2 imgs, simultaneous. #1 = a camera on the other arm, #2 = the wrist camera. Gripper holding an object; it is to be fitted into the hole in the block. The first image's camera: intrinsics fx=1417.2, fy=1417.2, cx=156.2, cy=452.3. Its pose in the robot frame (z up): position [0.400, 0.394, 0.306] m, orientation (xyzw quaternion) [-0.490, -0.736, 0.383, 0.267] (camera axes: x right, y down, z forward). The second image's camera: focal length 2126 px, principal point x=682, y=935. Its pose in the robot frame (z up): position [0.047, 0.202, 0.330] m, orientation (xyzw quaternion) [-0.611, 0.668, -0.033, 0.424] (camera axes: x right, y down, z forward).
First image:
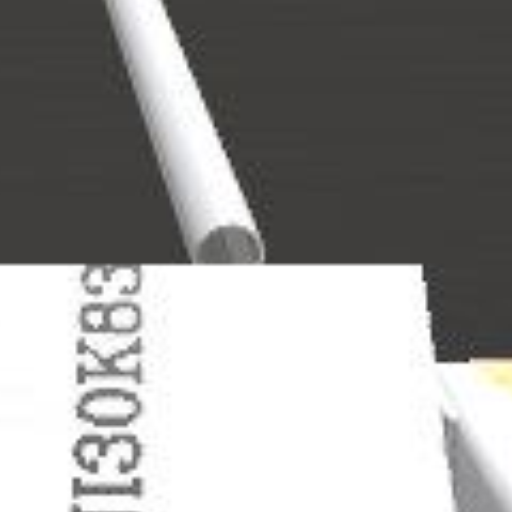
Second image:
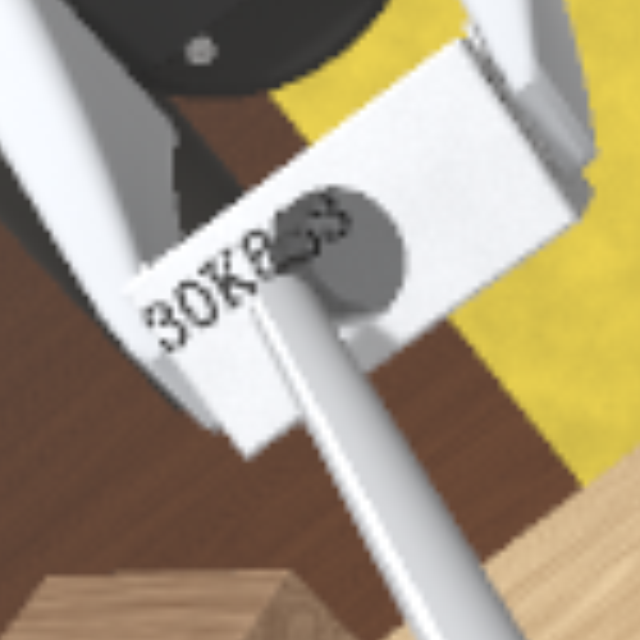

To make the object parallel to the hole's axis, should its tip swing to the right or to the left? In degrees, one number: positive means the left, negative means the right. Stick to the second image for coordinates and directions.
-17
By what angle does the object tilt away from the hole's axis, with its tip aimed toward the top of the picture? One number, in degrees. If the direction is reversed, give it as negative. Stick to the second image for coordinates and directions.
11
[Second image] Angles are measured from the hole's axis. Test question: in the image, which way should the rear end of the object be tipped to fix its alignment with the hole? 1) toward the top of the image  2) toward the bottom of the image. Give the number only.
1
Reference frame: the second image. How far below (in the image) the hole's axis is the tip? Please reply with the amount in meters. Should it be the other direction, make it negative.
0.0049
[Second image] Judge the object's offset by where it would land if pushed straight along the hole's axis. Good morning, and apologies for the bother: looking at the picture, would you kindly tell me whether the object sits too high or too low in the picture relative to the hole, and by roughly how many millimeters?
Too low, by 4.9 mm
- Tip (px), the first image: x=228, y=256
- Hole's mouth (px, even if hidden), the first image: x=168, y=336
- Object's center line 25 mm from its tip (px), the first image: x=192, y=160
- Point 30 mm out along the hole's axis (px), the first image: x=167, y=140
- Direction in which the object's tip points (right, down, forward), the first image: [0.14, 0.60, -0.79]
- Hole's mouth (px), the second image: x=338, y=259
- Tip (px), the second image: x=284, y=309
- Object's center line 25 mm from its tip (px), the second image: x=320, y=372
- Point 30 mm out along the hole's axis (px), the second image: x=301, y=279
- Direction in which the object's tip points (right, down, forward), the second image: [-0.31, -0.52, 0.79]
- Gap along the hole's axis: 0.0126 m
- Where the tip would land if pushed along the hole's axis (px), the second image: x=301, y=299
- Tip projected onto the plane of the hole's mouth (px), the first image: x=231, y=344
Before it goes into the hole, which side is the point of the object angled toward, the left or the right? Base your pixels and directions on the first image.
It's angled toward the right.
